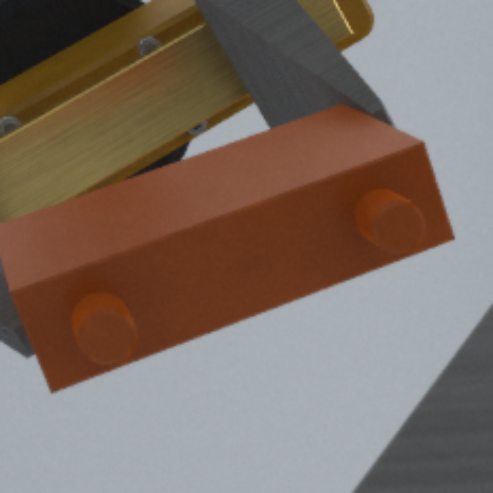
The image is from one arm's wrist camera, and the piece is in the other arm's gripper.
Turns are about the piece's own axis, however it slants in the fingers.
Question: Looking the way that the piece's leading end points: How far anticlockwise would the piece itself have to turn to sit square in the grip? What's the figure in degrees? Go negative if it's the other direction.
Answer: -11
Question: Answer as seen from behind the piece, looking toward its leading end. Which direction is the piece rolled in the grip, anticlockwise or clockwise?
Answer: anticlockwise
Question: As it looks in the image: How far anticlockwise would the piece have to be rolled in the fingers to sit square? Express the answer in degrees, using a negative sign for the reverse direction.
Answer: 11
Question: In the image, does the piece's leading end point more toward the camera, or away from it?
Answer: toward
